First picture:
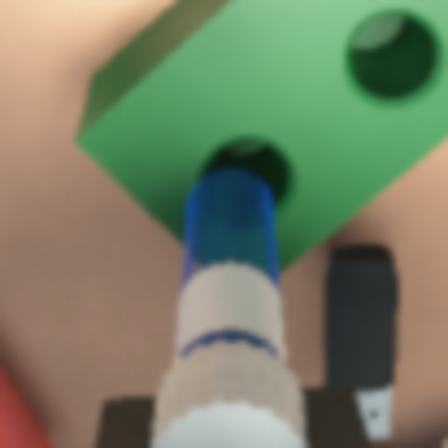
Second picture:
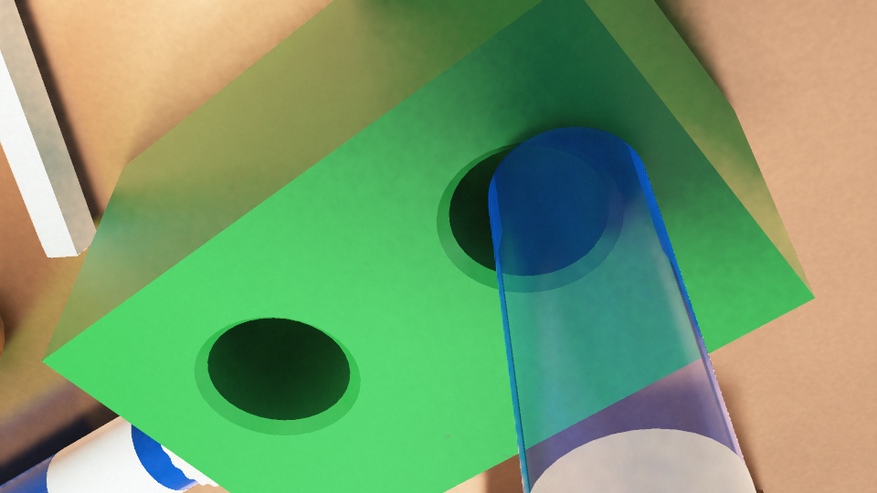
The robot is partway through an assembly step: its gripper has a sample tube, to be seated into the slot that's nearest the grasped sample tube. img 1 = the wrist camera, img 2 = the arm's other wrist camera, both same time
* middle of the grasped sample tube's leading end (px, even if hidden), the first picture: (230, 205)
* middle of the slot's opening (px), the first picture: (247, 182)
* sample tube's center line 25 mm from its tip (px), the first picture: (230, 285)
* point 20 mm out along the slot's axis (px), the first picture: (254, 242)
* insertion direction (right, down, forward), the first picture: [0.02, -0.44, 0.90]
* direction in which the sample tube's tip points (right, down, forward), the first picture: [0.05, -0.44, 0.90]
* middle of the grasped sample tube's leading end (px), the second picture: (566, 188)
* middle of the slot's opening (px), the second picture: (529, 221)
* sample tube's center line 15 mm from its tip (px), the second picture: (595, 314)
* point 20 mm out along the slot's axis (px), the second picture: (550, 400)
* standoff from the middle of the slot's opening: 0.3 mm
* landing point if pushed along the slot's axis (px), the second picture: (566, 186)
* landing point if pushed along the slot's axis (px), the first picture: (230, 204)
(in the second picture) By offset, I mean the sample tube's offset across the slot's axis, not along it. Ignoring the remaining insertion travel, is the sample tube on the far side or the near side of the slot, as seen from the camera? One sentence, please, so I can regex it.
It is on the near side.
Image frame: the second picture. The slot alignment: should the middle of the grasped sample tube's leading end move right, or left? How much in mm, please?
3.2 mm left
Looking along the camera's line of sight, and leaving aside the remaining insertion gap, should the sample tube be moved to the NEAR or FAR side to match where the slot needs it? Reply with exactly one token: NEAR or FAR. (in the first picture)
NEAR
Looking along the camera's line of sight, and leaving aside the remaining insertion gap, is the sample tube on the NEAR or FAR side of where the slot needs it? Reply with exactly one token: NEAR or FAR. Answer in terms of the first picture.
FAR
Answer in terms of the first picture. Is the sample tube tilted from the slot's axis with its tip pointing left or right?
right
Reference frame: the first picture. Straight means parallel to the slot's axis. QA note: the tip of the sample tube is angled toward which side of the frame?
Right
